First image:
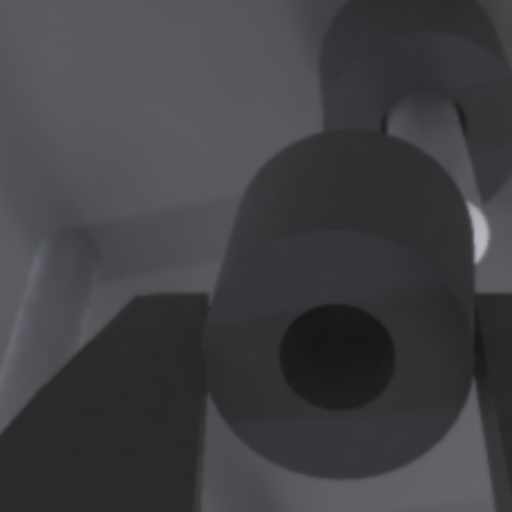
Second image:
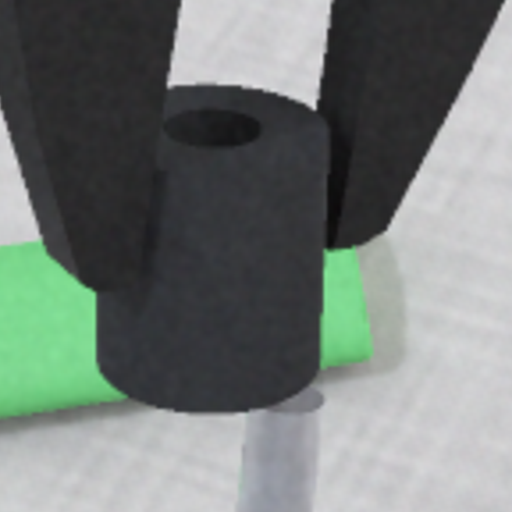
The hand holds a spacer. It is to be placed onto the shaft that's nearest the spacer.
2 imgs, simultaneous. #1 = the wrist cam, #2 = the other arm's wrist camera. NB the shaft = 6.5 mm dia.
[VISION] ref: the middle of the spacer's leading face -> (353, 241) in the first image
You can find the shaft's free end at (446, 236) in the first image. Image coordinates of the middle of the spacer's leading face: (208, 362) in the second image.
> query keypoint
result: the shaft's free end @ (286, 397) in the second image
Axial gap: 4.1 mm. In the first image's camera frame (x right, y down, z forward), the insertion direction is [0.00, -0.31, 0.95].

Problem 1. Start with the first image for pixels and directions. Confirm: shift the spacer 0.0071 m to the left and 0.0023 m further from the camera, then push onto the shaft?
Not yet. That move goes the wrong way. Tilt the spacer's rear end 5° to the right, pivoting on its leading end. Shift the spacer 0.0071 m to the right and 0.0023 m further from the camera. Then push it straight on.
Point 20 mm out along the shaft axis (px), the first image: (468, 340)
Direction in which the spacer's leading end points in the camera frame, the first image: [0.09, -0.32, 0.94]
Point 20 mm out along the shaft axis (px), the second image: (308, 173)
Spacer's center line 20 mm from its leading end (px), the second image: (212, 137)
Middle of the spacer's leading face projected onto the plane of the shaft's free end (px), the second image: (204, 407)
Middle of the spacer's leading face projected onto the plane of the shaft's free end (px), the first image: (351, 222)

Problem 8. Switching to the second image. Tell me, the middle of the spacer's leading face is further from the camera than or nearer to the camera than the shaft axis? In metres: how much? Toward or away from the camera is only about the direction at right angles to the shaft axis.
Nearer, 0.0035 m

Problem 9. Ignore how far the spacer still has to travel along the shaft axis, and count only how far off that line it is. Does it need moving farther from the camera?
Yes.

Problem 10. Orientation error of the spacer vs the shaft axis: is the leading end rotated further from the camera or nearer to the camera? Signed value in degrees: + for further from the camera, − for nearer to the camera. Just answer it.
4

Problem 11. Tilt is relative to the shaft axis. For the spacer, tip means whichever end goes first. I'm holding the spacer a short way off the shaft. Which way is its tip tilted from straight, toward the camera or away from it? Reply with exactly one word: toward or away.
away
